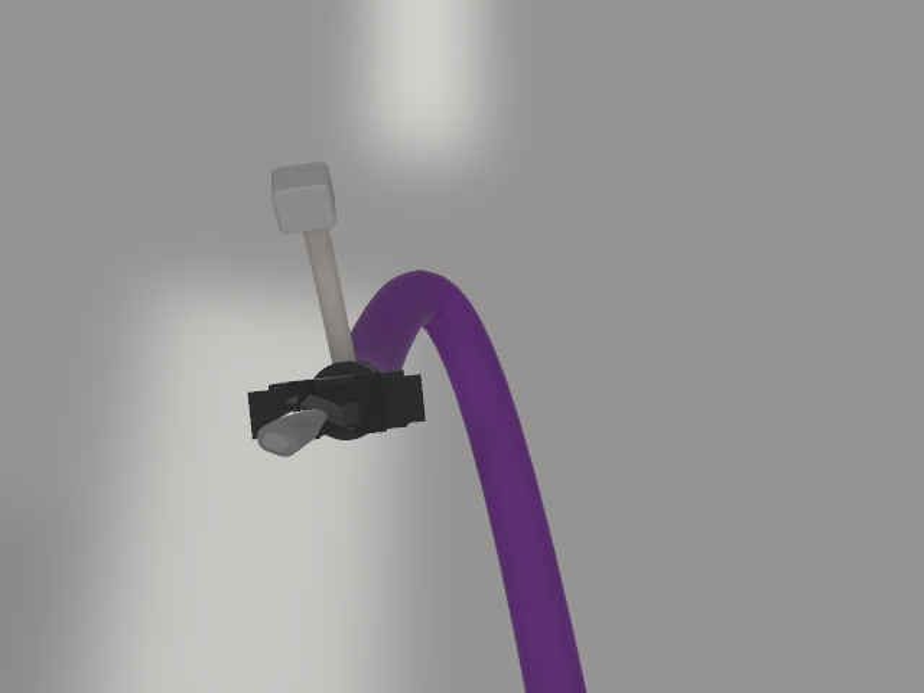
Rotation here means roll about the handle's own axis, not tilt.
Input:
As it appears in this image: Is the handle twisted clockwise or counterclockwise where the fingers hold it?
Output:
clockwise
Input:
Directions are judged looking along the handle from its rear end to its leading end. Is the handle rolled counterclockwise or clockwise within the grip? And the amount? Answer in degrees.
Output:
26 degrees counterclockwise
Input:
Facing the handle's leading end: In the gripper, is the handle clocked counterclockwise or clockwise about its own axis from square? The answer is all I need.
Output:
clockwise
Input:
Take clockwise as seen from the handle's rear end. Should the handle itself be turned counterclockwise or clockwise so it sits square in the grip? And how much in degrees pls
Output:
26 degrees clockwise
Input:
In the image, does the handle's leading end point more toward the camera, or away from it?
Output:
toward
